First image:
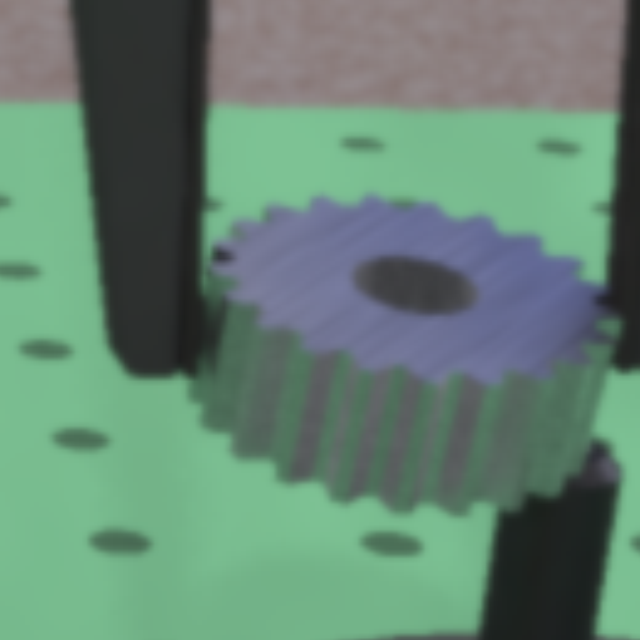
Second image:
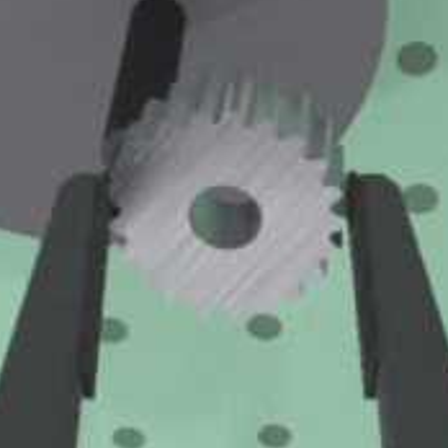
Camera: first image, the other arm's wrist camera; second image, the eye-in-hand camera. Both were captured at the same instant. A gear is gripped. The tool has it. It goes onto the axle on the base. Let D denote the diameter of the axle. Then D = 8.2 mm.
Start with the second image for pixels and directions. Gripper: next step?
Swing the gear's rear end 4.2° right and 7.1° away from the camera, pivoting on its leading end. Move the gear 12.7 mm left and 2.0 mm away from the camera. Then push it straight on.
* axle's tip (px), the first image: (566, 448)
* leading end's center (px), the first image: (386, 413)
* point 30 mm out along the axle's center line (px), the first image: (635, 19)
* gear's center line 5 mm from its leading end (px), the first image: (400, 349)
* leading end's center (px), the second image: (234, 173)
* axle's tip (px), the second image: (131, 160)
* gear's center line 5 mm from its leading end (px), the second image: (229, 195)
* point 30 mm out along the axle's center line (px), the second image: (97, 340)
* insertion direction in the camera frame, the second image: [0.05, -0.49, 0.87]
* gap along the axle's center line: 2.1 mm
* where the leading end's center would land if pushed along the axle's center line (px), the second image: (235, 162)
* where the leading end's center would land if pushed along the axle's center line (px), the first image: (382, 442)
